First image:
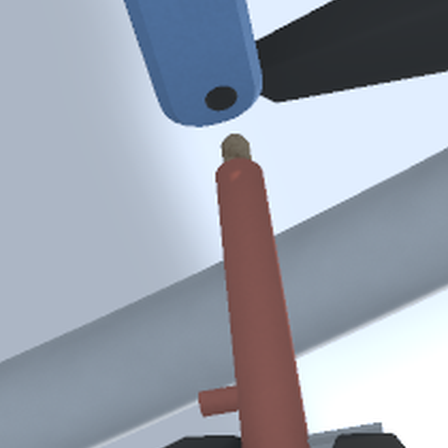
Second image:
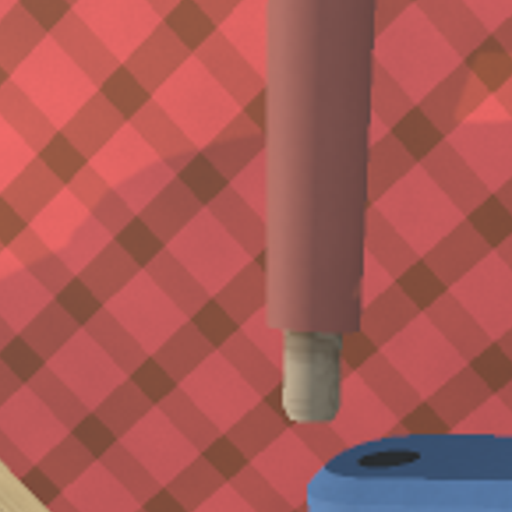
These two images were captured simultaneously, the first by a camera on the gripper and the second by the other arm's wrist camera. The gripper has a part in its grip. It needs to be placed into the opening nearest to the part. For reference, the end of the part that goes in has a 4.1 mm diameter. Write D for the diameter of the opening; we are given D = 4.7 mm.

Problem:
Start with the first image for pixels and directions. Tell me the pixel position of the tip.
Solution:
[234, 141]
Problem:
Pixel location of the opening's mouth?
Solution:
[221, 98]
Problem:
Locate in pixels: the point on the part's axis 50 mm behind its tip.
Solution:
[273, 425]
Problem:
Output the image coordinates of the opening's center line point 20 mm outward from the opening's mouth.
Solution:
[260, 204]
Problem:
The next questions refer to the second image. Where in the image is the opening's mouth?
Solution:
[388, 458]
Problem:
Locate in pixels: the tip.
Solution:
[311, 419]
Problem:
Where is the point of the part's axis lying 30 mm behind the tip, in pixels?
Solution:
[321, 10]
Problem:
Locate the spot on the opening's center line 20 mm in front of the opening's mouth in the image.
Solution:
[354, 192]
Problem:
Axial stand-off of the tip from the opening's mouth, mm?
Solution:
3 mm
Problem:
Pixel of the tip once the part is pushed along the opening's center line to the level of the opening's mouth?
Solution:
[316, 457]
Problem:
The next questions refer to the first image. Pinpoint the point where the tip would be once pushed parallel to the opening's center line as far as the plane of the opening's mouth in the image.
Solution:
[229, 126]
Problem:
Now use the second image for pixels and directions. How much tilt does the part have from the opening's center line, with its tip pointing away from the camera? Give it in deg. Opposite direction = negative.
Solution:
-5.9
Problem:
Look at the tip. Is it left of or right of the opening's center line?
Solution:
left
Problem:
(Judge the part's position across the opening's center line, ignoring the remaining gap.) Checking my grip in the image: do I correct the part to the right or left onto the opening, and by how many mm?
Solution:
Right, 5 mm
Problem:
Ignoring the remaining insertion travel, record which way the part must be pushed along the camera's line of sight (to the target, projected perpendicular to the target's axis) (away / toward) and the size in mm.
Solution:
Toward, 3 mm
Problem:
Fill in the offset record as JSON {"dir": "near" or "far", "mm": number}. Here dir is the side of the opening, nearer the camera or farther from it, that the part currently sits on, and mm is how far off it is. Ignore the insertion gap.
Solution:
{"dir": "far", "mm": 3}
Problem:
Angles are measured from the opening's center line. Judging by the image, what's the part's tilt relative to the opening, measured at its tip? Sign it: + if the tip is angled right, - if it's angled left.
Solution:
-8.9°
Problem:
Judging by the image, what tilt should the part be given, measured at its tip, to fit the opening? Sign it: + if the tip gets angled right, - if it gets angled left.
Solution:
8.9°
